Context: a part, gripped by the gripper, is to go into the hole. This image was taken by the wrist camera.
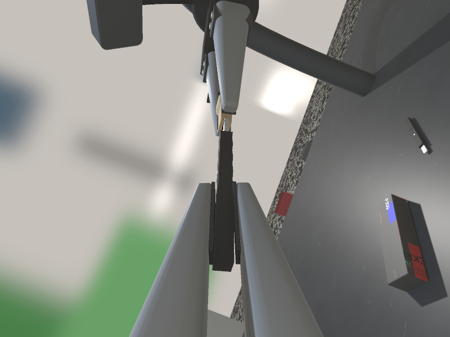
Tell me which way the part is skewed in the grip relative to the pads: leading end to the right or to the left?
right
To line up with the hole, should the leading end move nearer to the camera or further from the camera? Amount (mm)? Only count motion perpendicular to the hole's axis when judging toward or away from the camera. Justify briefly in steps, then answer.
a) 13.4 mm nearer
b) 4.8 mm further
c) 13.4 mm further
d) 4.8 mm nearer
Leading end at (225, 121), hole at (224, 126)
Gap along the axis ≈ 0.9 mm
Pushed straight in, it lands at (225, 120)
Its miss has a component of 5.9 px nearer to the camera
Scale that way ≈ 1.24 px/mm
Offset = 5.9 / 1.24 = 4.8 mm
Final answer: b
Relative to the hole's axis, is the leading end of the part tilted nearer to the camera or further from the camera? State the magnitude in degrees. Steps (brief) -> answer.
If it were straight, the part would be seen about 42° from end-on
It's seen about 35° from end-on
Its back end leans 42 - 35 = 7° nearer to the camera, so its leading end points further from the camera
Final answer: further, 7°
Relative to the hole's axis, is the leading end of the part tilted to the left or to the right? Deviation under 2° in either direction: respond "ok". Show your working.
Leading end at (225, 121)
50 mm back along its center line: (224, 184)
If it were straight, that would be at (226, 192)
The difference has a component of 1.8 px to the left
At about 2.11 px/mm, that's 1.8 / 2.11 = 0.9 mm
Its back end leans asin(0.9 / 50) = 1° that way, so its leading end points to the right
Final answer: ok
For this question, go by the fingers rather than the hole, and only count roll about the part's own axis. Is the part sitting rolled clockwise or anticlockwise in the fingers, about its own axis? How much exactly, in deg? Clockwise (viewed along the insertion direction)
Hard to tell from this view: probably between 17° clockwise and 18° anticlockwise. A closer look or another angle would help.
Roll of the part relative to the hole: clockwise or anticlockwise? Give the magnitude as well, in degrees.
Hard to tell from this view: somewhere between 8° clockwise and 27° anticlockwise. I'd look again from closer, or from another side.
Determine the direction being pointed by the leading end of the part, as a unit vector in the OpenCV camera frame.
[0.01, -0.70, 0.71]
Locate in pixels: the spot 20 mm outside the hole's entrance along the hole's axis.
(224, 151)
